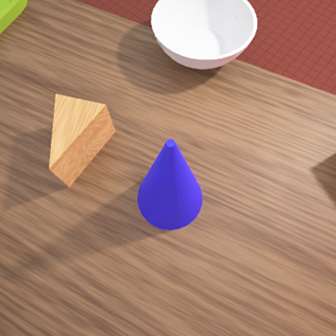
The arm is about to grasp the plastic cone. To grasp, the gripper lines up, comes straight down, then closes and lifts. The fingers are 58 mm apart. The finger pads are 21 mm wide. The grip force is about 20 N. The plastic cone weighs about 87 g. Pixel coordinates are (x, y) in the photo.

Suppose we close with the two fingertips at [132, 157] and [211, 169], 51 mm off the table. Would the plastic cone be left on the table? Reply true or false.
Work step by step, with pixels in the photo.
Way in: clear.
The fingers overlap it by 50 mm from their tips.
Width at the pads: 30 mm
Once gripped, the pads press on it about 15° from head-on.
Weight: about 87 g
Center of mass: [170, 187], 6 mm horizontally from the middle of where it's gripped
The pads can hold that.
Answer: false
